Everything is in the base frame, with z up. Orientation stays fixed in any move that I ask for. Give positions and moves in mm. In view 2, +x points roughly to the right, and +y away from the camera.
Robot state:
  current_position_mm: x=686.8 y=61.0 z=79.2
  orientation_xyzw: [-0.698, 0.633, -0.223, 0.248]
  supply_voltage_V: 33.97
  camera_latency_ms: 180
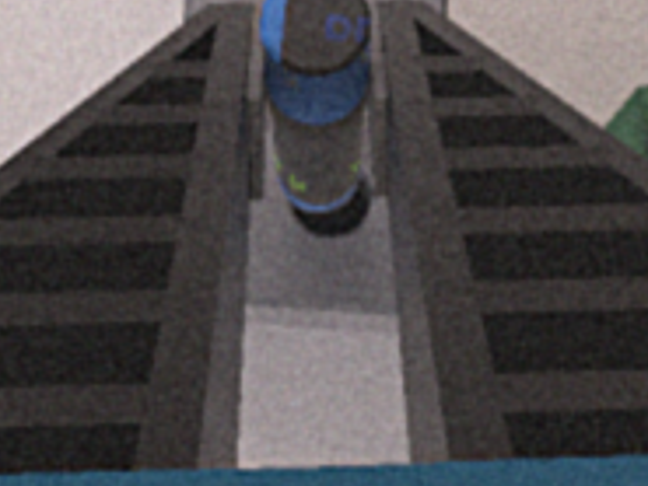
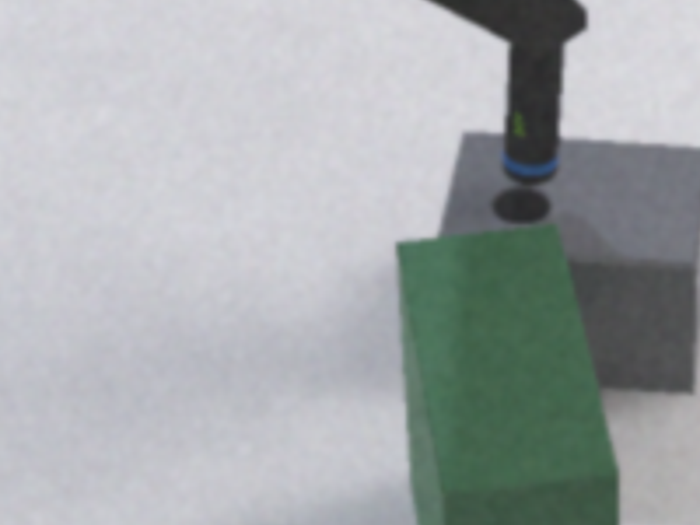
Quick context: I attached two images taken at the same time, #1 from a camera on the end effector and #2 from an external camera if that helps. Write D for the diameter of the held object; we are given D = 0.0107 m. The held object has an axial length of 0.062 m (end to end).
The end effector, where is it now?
x=686.8 y=61.0 z=79.2
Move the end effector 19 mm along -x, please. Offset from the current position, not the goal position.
x=-19.0 y=0.0 z=0.0
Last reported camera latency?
180 ms
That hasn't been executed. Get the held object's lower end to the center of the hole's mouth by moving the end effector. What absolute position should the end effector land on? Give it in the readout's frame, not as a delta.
x=685.4 y=59.1 z=72.0
